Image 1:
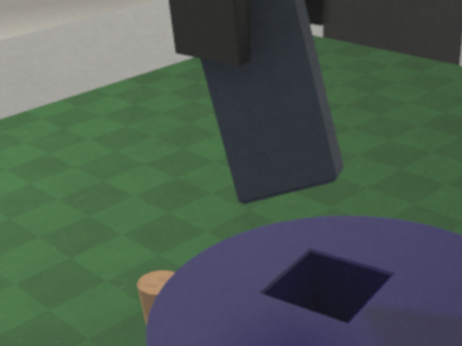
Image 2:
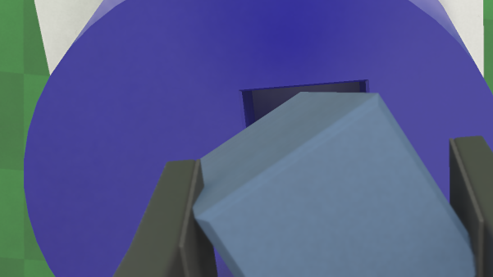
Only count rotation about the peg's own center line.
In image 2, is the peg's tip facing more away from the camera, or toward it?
away
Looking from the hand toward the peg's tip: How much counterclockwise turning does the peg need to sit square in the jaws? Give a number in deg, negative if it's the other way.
-29
